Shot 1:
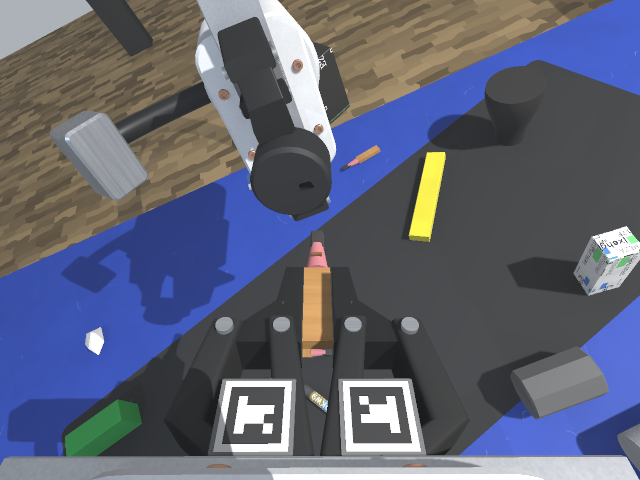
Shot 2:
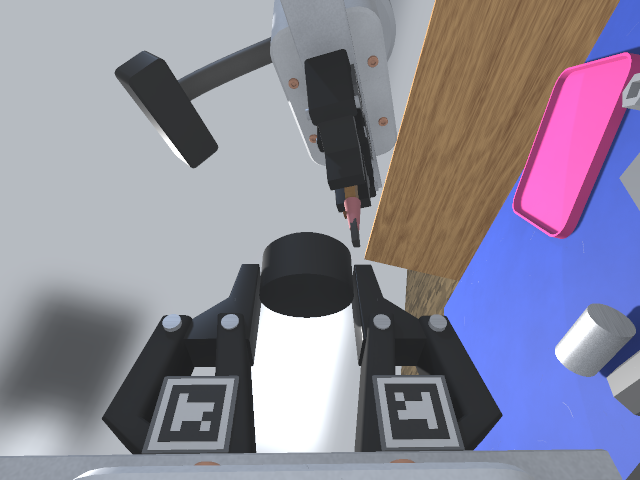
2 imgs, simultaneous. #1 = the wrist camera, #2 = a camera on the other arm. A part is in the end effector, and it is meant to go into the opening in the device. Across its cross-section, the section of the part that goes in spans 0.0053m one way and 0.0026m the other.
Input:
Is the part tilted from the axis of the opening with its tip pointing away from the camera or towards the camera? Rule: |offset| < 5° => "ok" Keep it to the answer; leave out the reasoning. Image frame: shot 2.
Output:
ok
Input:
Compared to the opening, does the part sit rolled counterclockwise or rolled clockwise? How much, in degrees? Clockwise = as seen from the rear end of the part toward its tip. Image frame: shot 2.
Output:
17.0° clockwise
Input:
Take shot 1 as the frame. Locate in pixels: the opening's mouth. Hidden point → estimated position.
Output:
(305, 186)
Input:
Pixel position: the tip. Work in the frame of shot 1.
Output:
(316, 232)
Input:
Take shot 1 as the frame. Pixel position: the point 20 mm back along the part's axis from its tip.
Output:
(317, 272)
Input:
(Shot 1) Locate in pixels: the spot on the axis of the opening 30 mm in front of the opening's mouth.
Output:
(303, 242)
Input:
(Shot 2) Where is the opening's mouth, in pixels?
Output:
(312, 263)
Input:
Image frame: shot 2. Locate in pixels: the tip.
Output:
(355, 243)
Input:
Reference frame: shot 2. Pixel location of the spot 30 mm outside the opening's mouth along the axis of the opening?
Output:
(312, 200)
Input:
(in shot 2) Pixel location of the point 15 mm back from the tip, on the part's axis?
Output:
(353, 212)
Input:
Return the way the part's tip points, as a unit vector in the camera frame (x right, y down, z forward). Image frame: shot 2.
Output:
[0.01, 0.81, -0.59]
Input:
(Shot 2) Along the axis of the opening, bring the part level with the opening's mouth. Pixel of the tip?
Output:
(357, 263)
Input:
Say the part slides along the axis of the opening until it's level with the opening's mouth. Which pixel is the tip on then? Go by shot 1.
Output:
(316, 218)
